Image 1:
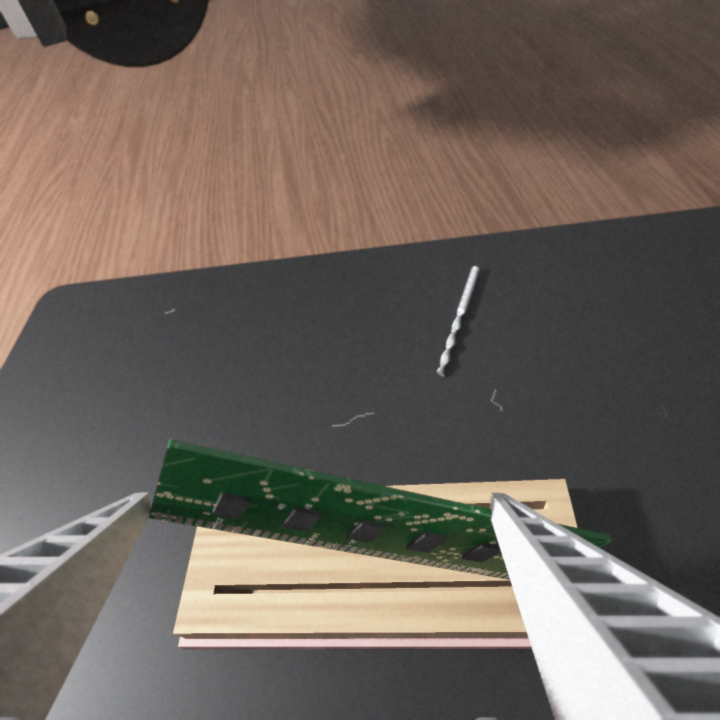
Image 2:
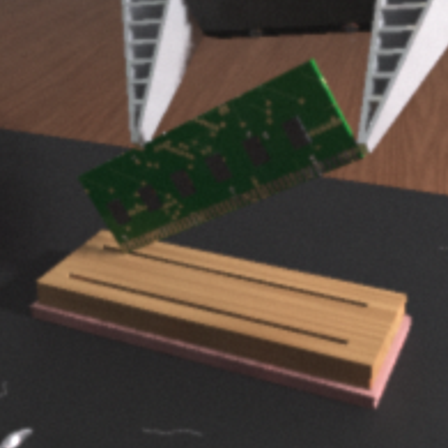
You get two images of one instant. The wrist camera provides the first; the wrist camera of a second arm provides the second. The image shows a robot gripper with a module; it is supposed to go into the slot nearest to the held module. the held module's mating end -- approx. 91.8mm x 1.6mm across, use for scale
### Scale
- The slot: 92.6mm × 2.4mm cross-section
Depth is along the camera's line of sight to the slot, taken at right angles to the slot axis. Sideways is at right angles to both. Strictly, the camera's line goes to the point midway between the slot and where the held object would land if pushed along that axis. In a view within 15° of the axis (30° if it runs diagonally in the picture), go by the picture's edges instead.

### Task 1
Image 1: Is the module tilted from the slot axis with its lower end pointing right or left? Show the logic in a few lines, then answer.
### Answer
Lower end at [357, 550]
30 mm back along its center line: [420, 497]
If it were straight, that would be at [335, 497]
The difference has a component of 79.7 px right
At about 5.41 px/mm, that's 79.7 / 5.41 = 14.7 mm
Its tail end leans asin(14.7 / 30) = 29° that way, so its lower end points left
Answer: left
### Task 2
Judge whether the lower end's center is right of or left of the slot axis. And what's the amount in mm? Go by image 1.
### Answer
2.2 mm left
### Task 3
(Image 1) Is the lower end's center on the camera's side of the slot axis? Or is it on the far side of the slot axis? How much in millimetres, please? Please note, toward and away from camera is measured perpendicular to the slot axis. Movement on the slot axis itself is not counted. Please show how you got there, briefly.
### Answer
Image 1: lower end at [357, 550], slot at [382, 587]
Image 2: lower end at [232, 210], slot at [225, 274]
Let g be the gap along the axis, d the offset away from image 1's camera, and s the offset to the right in image 1
s ≈ -2.2 mm
In image 1 it looks 9.0 mm out along the axis: 0.26 g + 0.96 d + 0.03 s = 9.0
In image 2 it looks 19.1 mm out along the axis: 0.87 g - 0.5 d + 0.01 s = 19.1
Solving: g = 23.7 mm, d = 3.0 mm
Answer: 3.0 mm to the far side
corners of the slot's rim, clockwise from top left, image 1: [220, 584], [557, 579], [559, 589], [218, 594]
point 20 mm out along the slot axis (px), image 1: [373, 564]
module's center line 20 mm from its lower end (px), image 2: [199, 153]
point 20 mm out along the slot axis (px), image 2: [225, 217]
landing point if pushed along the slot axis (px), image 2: [232, 278]
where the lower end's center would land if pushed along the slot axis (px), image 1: [370, 579]
